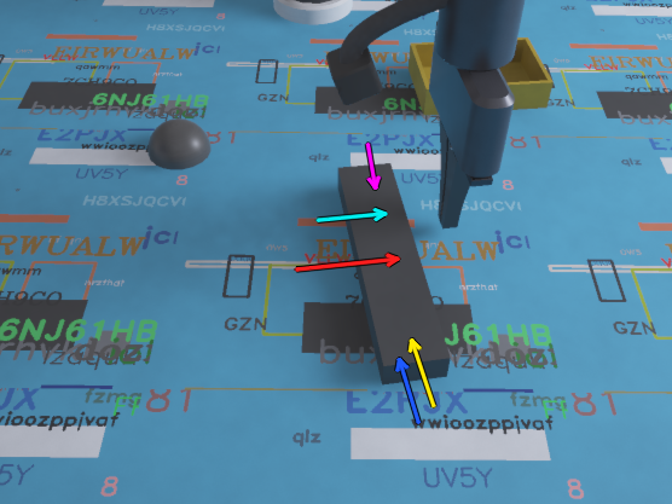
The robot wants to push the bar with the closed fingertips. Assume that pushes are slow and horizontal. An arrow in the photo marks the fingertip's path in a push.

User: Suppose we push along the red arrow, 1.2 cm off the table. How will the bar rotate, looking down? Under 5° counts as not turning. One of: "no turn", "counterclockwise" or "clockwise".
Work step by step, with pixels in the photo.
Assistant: The push goes from [296, 269] to [397, 258].
In the photo, it goes mostly right.
The center of mass is at [386, 261].
The push's line passes through the center of mass.
Pushing right, through the center of mass, slides it with almost no turn.
Answer: no turn
